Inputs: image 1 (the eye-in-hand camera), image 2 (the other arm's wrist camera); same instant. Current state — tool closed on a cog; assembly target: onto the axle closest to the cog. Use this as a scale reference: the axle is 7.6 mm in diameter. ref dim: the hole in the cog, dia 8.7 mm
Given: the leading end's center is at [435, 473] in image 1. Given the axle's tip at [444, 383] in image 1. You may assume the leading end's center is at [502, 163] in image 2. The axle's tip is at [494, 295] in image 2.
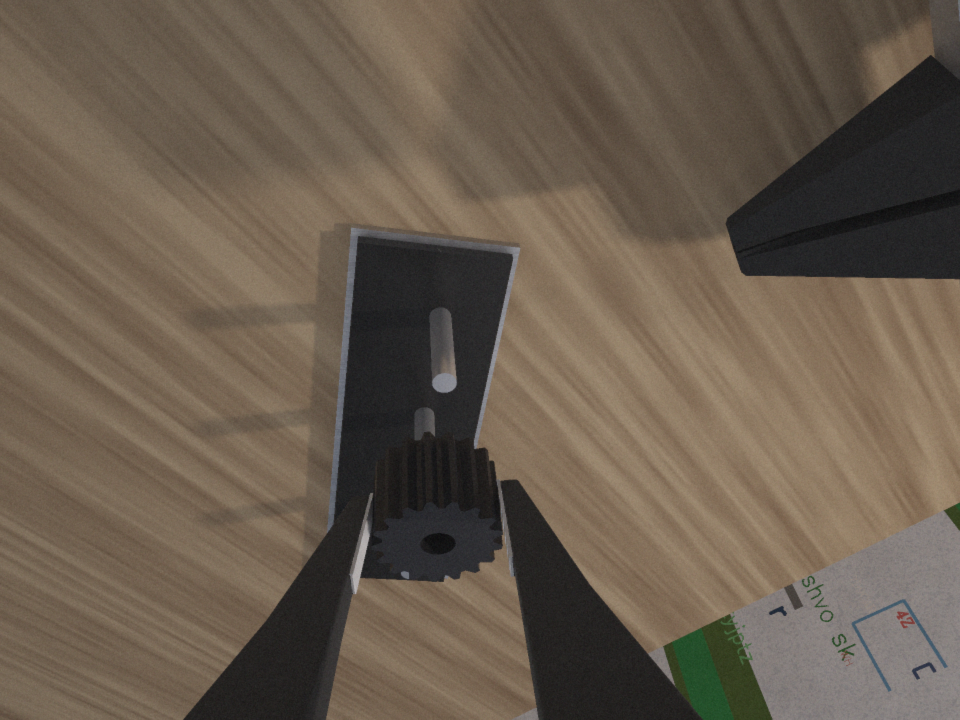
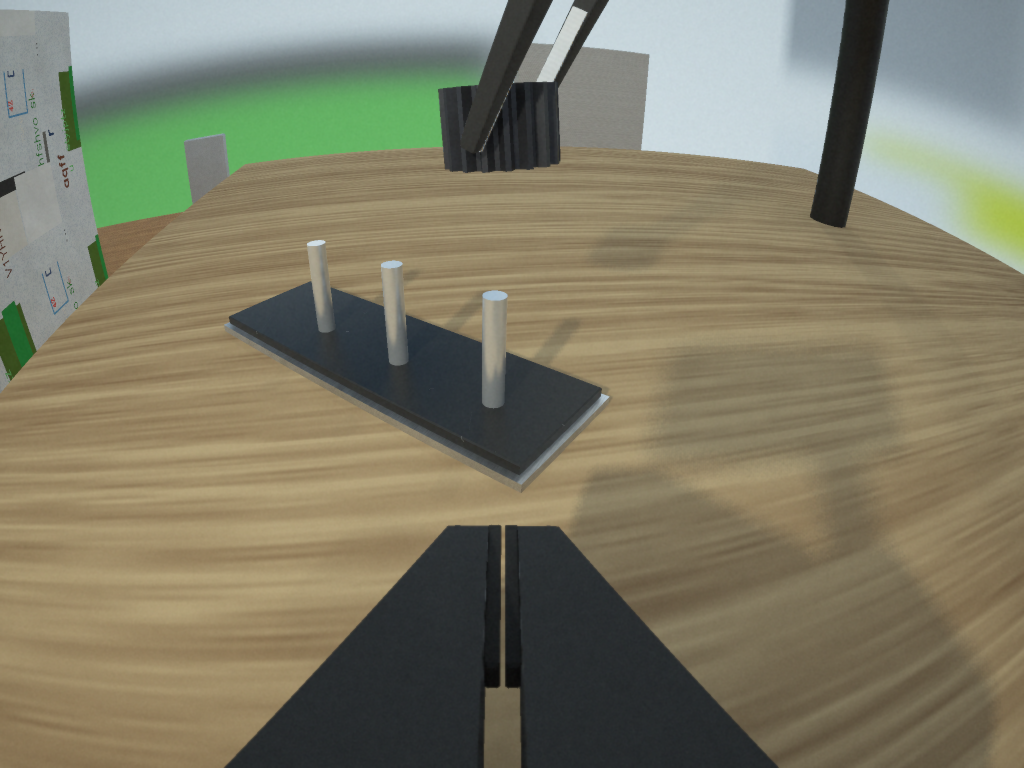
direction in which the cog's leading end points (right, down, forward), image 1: [-0.08, -0.65, 0.76]
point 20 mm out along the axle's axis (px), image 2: [496, 231]
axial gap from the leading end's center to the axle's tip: 39.1 mm
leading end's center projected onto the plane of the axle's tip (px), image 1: [431, 384]
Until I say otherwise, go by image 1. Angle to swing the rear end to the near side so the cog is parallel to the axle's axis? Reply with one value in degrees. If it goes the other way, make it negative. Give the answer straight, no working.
5
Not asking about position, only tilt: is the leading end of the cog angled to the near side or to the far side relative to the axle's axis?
near side
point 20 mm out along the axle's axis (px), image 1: [447, 424]
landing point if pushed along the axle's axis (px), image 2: [499, 290]
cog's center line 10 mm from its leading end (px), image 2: [500, 128]
